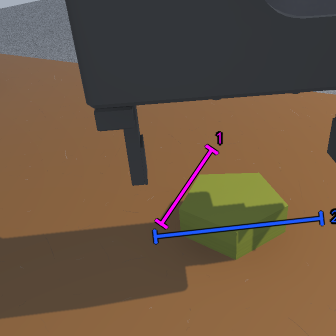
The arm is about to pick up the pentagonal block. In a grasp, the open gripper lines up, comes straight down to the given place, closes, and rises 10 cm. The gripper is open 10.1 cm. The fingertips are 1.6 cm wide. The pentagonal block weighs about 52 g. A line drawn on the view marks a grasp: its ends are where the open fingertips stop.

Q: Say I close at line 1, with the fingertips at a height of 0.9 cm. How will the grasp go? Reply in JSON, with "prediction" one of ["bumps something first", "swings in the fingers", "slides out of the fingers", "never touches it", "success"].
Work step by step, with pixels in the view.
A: Open fingertips: (161, 223) and (211, 149)
Way in: clear.
Between the pads: nothing. They close 0.2 cm to the side of it.
Answer: {"prediction": "never touches it"}
